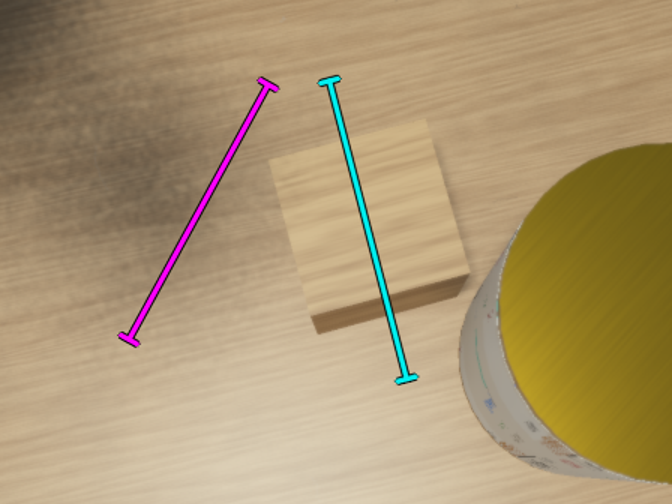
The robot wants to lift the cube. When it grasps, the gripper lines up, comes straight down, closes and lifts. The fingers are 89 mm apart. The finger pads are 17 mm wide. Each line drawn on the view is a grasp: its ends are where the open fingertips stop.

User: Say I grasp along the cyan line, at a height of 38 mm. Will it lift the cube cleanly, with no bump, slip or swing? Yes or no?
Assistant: Yes
